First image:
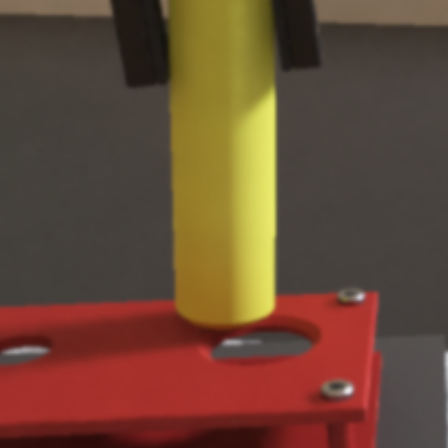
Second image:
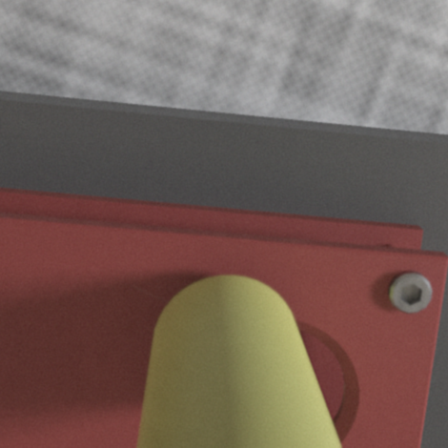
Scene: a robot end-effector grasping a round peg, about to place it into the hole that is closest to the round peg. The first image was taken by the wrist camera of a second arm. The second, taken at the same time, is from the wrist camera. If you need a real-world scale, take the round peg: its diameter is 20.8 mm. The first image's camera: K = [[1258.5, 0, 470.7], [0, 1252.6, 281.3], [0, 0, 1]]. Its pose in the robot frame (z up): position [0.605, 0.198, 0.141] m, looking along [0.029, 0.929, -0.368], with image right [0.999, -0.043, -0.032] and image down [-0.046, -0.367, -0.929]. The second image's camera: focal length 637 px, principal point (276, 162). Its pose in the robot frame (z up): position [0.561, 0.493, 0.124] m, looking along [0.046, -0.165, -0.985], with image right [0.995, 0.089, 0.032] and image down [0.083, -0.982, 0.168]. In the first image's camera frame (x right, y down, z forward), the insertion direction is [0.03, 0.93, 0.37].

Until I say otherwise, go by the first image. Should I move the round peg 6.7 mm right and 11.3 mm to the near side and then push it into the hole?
Not yet. Tilt the round peg's tail end 5 degrees left, pivoting on its tip. Then make that move, and push it straight in.
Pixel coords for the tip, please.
(225, 313)
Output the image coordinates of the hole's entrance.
(260, 339)
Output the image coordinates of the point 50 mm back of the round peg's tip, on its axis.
(222, 87)
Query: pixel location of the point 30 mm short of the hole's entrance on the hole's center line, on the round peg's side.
(246, 204)
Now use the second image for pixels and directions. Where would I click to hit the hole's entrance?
(276, 397)
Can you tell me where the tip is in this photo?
(225, 338)
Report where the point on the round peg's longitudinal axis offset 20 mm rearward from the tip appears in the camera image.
(233, 413)
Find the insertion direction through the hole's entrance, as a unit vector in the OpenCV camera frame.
[-0.03, -0.17, 0.99]
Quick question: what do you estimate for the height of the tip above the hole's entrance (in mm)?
2.0 mm
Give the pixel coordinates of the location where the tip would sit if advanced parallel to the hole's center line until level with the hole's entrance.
(226, 332)
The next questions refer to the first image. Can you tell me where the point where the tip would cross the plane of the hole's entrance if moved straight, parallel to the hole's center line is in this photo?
(226, 322)
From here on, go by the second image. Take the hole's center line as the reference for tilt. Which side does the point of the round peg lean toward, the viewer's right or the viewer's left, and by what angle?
The viewer's left, 5°
